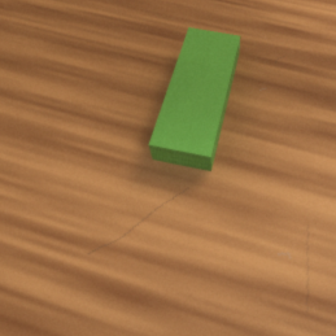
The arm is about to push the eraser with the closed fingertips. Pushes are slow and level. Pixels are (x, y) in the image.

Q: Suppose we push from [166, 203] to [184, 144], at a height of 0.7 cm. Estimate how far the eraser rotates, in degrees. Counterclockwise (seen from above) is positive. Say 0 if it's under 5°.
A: 0
